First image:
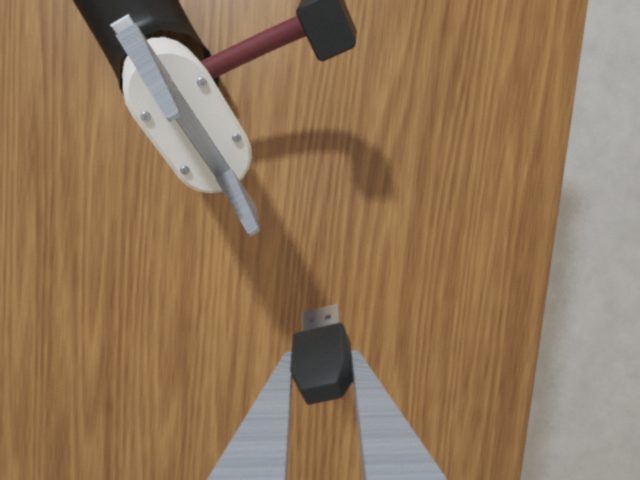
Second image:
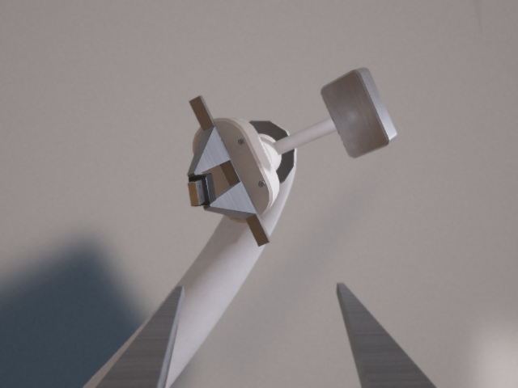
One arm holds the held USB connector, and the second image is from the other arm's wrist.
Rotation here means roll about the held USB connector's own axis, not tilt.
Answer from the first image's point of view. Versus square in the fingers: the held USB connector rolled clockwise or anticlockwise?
anticlockwise
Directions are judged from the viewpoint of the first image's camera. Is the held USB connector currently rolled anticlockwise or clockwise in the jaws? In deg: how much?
anticlockwise, 17.1°
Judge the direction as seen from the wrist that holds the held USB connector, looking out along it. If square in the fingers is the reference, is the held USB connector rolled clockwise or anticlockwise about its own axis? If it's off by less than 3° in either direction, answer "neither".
anticlockwise
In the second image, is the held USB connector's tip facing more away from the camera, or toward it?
toward
